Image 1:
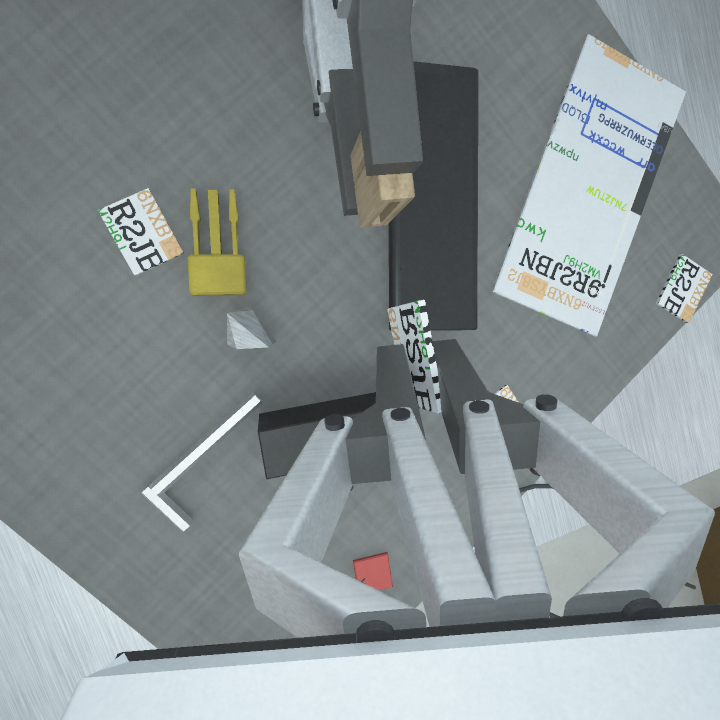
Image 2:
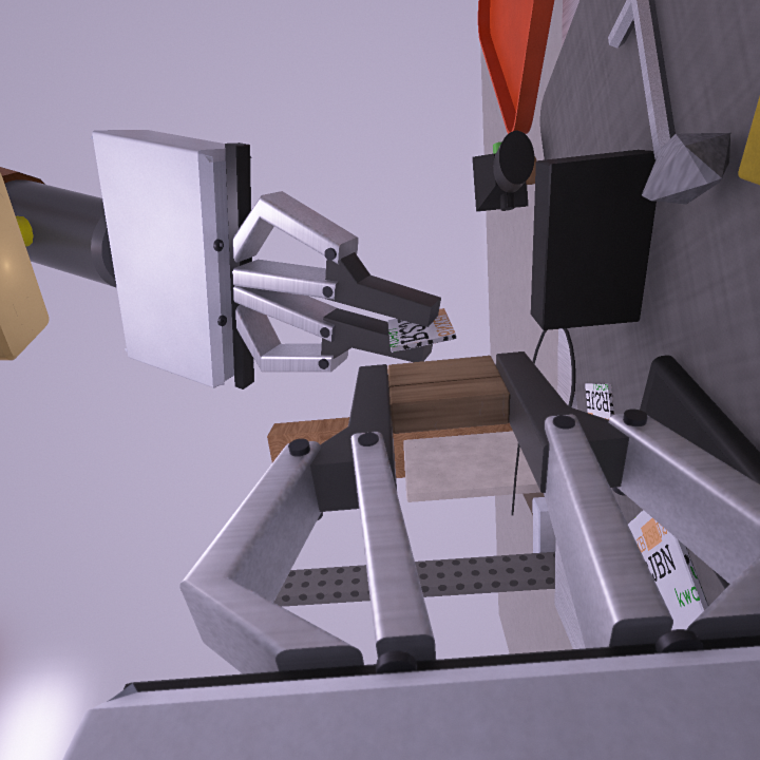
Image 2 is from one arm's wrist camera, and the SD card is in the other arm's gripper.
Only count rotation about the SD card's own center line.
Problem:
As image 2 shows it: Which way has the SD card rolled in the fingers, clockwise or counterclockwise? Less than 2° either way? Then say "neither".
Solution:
Counterclockwise
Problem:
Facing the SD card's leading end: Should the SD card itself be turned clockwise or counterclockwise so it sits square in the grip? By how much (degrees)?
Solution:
Clockwise, 19°
